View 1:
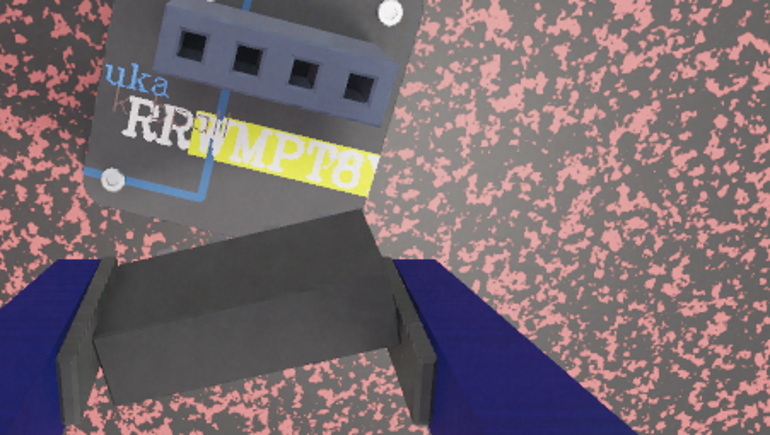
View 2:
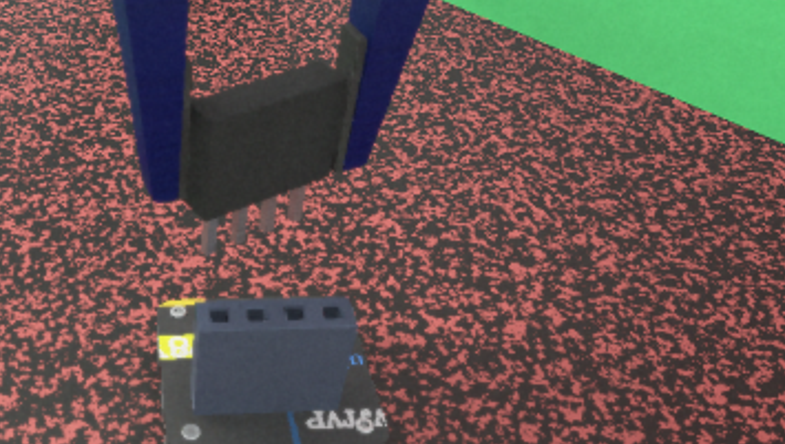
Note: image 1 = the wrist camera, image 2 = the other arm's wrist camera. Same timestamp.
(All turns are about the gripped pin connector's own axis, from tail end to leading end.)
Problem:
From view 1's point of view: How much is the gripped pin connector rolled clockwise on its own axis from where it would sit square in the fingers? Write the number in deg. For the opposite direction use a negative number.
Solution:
-14

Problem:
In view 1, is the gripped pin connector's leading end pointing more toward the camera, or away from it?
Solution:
away

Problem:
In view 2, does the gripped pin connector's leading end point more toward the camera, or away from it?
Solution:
away
